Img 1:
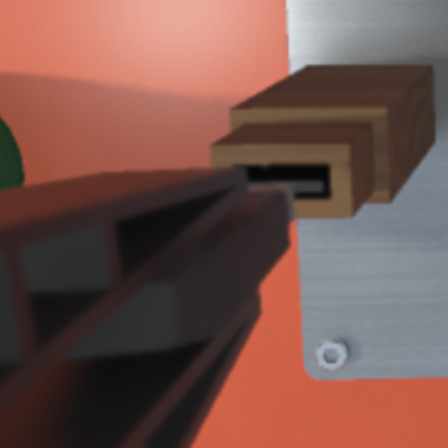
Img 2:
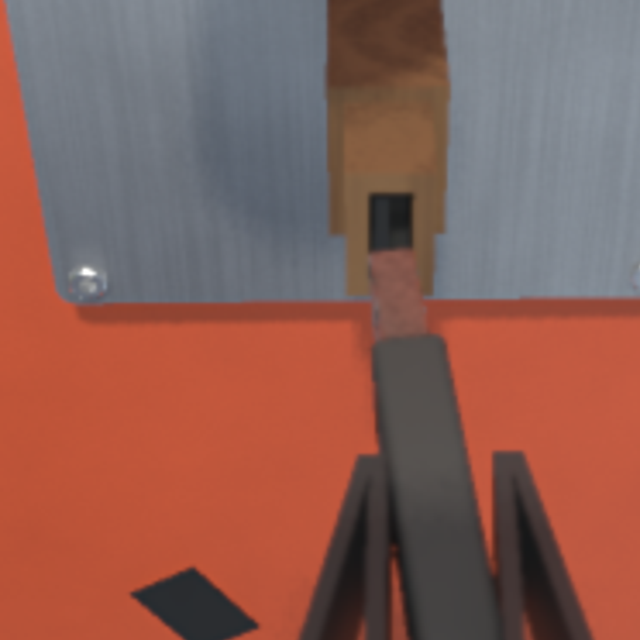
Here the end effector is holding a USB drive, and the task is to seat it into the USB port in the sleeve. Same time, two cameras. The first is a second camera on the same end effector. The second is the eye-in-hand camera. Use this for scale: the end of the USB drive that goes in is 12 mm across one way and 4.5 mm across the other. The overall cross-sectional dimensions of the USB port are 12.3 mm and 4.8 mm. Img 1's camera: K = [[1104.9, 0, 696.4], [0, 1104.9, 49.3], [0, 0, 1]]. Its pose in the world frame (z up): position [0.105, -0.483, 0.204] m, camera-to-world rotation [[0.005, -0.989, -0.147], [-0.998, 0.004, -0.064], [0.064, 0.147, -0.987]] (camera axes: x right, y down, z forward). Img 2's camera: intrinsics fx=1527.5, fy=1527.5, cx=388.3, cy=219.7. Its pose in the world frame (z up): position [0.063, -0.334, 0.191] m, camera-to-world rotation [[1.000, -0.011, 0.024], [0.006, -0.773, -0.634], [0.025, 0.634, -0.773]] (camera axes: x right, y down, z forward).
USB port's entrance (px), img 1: [281, 182]
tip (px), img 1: [240, 206]
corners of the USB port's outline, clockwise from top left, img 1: [230, 164], [330, 163], [332, 199], [232, 201]
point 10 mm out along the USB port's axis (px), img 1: [255, 204]
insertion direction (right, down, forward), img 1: [-0.06, -0.15, 0.99]
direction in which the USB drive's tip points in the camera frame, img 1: [-0.19, -0.04, 0.98]
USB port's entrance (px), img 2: [390, 236]
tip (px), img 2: [392, 288]
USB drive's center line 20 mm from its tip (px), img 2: [420, 449]
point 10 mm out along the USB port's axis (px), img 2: [393, 299]
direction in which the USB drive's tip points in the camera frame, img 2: [-0.13, -0.72, 0.68]
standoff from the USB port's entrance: 10.2 mm
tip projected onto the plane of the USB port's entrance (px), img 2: [389, 225]
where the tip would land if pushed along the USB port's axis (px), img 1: [268, 183]
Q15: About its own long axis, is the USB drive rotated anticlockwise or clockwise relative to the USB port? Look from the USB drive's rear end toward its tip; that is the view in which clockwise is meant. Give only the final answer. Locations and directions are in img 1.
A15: anticlockwise
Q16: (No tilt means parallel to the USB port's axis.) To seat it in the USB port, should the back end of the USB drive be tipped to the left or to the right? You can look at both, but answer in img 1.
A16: left
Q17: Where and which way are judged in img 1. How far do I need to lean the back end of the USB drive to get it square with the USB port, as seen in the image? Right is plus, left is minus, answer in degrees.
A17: -7.1°
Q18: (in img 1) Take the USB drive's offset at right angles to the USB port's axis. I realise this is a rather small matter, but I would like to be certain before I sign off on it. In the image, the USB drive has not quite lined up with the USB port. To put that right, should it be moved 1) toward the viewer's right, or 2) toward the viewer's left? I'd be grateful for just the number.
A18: 1
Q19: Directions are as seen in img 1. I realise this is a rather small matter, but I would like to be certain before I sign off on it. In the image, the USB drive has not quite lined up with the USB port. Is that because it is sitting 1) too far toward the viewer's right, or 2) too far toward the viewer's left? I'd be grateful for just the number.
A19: 2
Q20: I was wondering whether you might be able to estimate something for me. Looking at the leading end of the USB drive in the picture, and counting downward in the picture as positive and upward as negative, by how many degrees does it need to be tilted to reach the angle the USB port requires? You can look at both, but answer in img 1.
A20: -6.1°
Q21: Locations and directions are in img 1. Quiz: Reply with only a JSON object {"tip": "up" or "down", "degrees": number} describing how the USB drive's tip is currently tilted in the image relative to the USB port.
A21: {"tip": "down", "degrees": 6.1}
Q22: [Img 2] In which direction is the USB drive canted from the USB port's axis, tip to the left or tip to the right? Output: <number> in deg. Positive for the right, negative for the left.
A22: -5.8
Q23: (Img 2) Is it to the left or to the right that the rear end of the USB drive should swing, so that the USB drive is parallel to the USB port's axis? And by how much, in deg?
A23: 5.8° left
